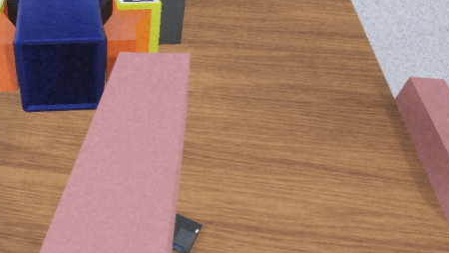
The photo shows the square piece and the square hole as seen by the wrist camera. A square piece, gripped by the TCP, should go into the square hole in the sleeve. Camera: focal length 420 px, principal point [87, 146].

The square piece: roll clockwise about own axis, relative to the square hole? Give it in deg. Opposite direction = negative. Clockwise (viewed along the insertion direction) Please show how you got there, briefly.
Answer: Across its tip, its midline runs from [124, 80] to [185, 82]
Matched to the square hole, that would run from [124, 77] to [184, 85]
So it's rolled about 6° counterclockwise
=> -6
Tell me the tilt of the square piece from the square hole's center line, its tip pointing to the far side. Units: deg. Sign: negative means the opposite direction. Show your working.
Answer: If it were straight, the square piece would be seen about 38° from end-on
It's seen about 31° from end-on
Its tail end leans 38 - 31 = 7° to the near side, so its tip points to the far side
=> 7
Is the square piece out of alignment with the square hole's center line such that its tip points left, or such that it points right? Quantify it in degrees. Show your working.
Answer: Tip at [154, 81]
50 mm back along its center line: [126, 200]
If it were straight, that would be at [194, 218]
The difference has a component of 65.1 px left
At about 4.72 px/mm, that's 65.1 / 4.72 = 13.8 mm
Its tail end leans asin(13.8 / 50) = 16° that way, so its tip points right
=> Right, 16 deg
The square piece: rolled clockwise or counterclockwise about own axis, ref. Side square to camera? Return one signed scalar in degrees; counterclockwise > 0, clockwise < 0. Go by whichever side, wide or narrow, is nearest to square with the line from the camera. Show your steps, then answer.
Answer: Across its tip, its midline runs from [124, 80] to [185, 82]
Square to the camera, that would run from [125, 75] to [184, 88]
So it's rolled about 12° counterclockwise
=> 12
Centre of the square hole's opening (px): [61, 78]
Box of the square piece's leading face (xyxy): [123, 53, 186, 108]
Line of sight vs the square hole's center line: 35 deg
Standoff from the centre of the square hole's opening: 7.9 mm
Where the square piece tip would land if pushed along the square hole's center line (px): [150, 66]
